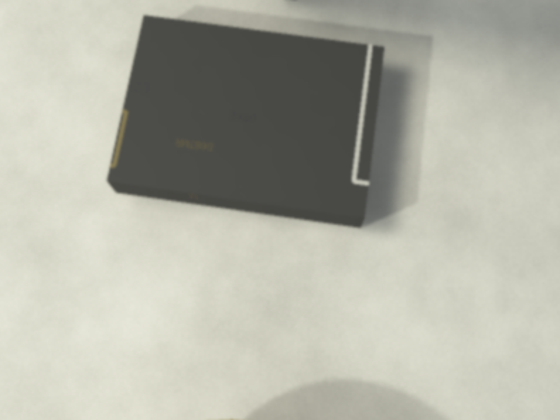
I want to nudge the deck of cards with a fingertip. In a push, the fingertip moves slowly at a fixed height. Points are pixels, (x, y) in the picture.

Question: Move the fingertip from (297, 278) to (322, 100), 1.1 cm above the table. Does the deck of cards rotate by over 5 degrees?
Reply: Yes

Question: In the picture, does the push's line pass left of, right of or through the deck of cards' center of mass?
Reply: Right of it

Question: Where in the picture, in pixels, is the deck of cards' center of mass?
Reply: (250, 119)
